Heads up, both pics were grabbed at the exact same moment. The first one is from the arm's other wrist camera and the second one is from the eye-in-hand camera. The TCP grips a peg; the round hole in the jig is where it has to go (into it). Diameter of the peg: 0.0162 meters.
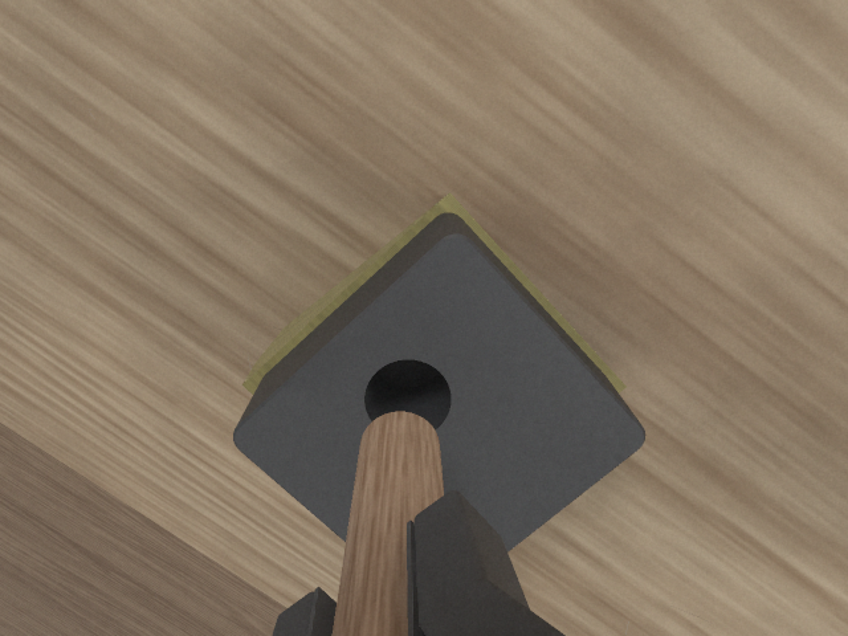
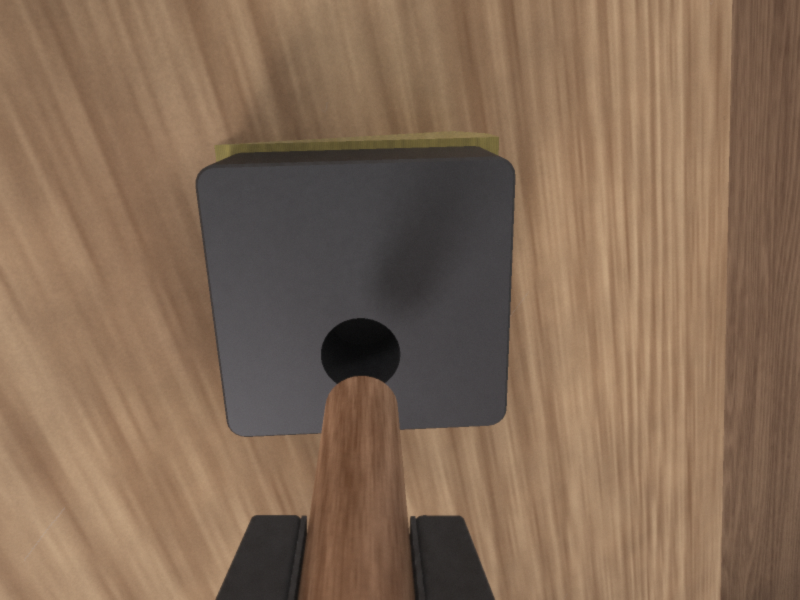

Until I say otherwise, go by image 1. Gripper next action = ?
It's lined up and straight, so slide it straight in.

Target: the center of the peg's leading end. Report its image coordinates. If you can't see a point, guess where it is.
(400, 447)

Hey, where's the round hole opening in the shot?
(408, 400)

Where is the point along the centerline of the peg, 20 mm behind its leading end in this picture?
(398, 504)

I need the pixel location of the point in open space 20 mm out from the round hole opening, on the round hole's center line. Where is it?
(407, 440)

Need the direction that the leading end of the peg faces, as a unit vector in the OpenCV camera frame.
[-0.04, -0.28, 0.96]

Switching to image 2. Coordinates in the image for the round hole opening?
(360, 355)

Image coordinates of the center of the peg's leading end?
(361, 408)

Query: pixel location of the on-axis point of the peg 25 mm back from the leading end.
(359, 476)

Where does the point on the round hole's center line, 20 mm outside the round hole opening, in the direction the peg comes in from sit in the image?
(359, 390)

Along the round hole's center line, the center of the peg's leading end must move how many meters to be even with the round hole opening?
0.025 m

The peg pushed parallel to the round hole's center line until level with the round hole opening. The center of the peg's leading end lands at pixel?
(362, 361)

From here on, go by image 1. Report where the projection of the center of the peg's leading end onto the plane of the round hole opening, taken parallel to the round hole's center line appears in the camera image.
(401, 396)
